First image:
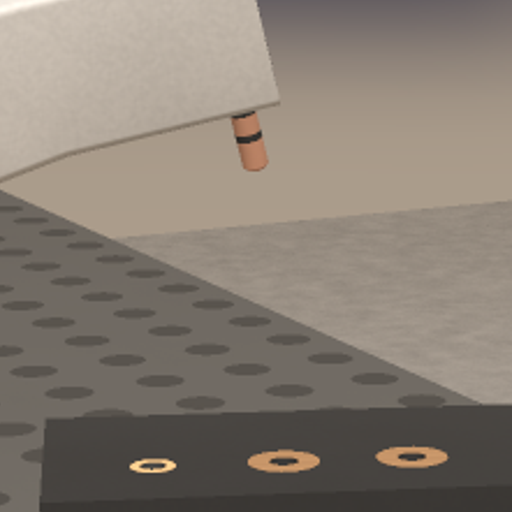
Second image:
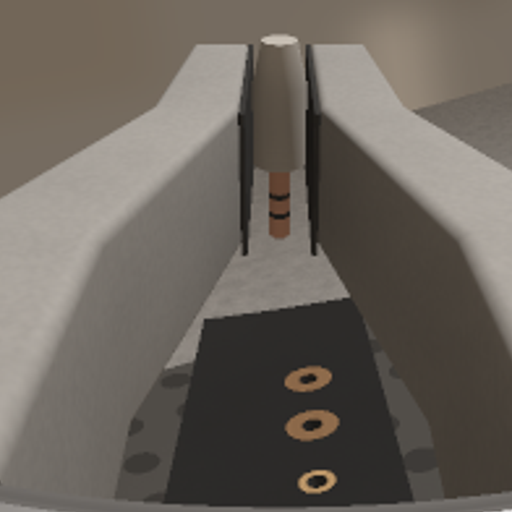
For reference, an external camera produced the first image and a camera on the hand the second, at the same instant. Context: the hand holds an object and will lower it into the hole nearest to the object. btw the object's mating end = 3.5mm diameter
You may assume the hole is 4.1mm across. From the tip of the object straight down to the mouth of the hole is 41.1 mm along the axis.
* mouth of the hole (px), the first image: (283, 461)
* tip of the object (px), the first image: (256, 168)
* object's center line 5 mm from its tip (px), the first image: (247, 133)
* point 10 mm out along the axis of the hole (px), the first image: (282, 392)
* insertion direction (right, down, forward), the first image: [-0.02, 0.95, 0.32]
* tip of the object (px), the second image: (279, 235)
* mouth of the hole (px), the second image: (312, 424)
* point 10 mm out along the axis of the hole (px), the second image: (304, 382)
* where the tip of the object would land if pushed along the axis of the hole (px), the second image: (316, 432)
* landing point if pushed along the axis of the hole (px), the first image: (263, 463)

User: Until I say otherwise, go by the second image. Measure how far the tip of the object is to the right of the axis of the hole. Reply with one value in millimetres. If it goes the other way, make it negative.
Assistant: 0.5

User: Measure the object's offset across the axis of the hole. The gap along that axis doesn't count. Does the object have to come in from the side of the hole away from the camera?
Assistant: No

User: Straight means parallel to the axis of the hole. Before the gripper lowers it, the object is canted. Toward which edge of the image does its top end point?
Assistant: Right

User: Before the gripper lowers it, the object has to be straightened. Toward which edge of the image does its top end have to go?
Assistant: Left

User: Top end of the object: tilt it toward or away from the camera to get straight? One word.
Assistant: away

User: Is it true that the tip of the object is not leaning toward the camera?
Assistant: Yes

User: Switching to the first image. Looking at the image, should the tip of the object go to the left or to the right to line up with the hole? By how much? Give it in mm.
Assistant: 2.9 mm right

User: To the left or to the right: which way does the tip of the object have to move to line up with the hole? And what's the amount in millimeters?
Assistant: 2.9 mm right

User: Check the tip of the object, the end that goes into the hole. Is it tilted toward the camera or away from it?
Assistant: Away from it

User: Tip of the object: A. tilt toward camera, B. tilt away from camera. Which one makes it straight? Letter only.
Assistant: A
